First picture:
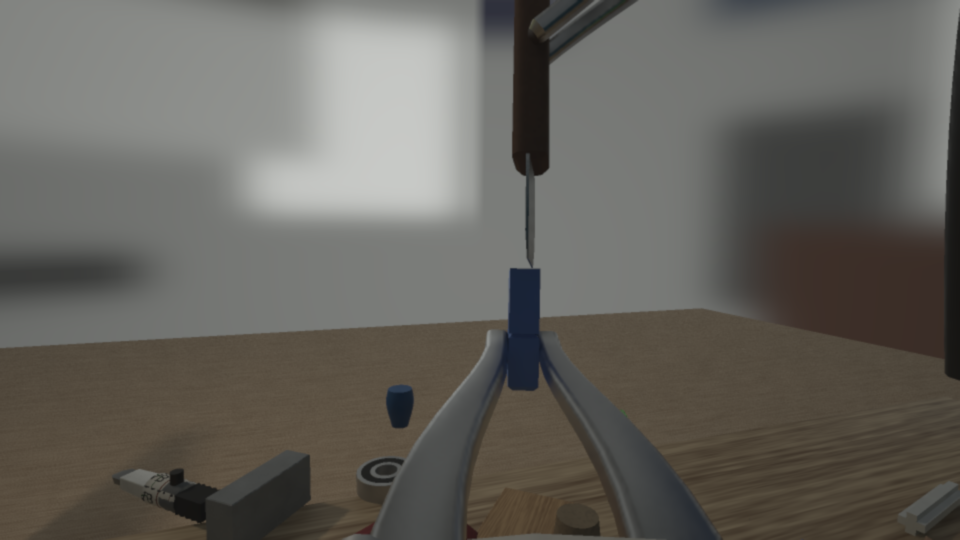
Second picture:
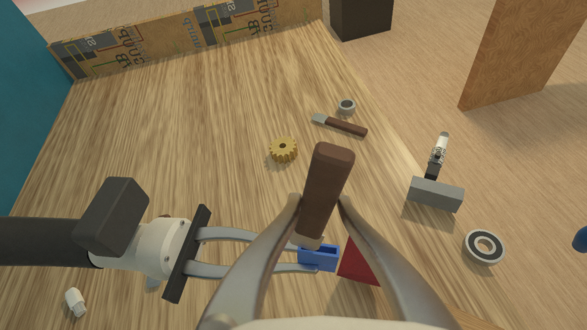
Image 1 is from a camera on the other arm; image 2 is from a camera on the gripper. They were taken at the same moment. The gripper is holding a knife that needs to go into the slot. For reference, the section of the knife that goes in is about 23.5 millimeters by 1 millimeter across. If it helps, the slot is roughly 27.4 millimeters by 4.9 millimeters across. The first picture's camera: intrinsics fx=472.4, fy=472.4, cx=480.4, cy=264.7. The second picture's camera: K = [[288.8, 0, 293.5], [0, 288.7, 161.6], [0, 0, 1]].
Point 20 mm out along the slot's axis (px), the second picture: (319, 237)
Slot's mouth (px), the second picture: (318, 248)

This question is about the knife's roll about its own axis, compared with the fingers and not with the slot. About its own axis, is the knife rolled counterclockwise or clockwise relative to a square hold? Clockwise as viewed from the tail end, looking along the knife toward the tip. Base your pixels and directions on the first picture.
Clockwise
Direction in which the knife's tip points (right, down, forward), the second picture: [-0.10, 0.60, 0.80]

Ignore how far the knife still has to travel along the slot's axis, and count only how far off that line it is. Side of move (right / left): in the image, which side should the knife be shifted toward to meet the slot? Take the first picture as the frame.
Left
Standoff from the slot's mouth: 2 mm

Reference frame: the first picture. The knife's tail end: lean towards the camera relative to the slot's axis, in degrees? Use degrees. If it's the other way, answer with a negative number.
-7

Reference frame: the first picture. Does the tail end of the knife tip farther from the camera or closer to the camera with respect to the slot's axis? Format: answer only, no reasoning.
Farther
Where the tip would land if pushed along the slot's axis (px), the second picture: (302, 248)

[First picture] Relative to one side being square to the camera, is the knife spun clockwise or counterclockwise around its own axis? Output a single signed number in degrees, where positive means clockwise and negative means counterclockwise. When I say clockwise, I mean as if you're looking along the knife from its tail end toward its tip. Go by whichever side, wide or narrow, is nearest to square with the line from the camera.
5
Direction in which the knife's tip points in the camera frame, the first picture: [-0.03, 0.98, -0.17]
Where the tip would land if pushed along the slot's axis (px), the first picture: (529, 269)
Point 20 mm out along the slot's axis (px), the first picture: (524, 212)
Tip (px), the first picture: (530, 263)
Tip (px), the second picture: (302, 247)

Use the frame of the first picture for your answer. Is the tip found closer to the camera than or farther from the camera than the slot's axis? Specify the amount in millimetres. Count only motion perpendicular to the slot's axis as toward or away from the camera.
Closer, 12 mm

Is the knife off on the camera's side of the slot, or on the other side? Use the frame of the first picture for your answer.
the camera's side
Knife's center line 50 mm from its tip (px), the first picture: (531, 117)
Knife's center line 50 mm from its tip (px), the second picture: (312, 218)
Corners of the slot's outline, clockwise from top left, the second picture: (301, 243), (336, 248), (336, 254), (300, 249)

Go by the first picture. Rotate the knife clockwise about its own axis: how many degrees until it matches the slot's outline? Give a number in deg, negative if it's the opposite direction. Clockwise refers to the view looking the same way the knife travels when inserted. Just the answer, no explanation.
-8

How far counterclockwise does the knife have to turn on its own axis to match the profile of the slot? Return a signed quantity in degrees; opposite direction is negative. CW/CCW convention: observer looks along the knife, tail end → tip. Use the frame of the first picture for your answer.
8
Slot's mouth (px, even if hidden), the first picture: (523, 270)
